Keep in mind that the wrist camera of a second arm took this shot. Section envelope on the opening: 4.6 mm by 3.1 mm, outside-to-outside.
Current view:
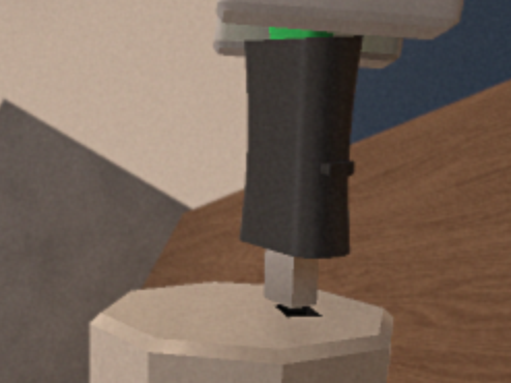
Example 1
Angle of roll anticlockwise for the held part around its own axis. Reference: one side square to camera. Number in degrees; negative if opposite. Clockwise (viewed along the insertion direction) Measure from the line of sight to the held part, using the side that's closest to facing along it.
36

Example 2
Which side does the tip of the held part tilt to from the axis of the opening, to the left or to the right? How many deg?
1° right

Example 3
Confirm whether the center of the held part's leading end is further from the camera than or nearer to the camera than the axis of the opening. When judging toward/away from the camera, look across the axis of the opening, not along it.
nearer

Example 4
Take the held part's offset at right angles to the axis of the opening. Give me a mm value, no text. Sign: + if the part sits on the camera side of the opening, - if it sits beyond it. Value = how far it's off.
1

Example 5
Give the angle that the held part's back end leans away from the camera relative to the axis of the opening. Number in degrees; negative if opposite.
-2

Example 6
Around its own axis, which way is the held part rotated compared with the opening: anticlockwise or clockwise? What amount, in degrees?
20° anticlockwise
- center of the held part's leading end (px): (289, 301)
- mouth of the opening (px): (297, 310)
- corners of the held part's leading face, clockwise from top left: (263, 298), (288, 294), (316, 305), (291, 308)
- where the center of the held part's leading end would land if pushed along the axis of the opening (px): (289, 313)
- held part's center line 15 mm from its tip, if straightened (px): (300, 120)
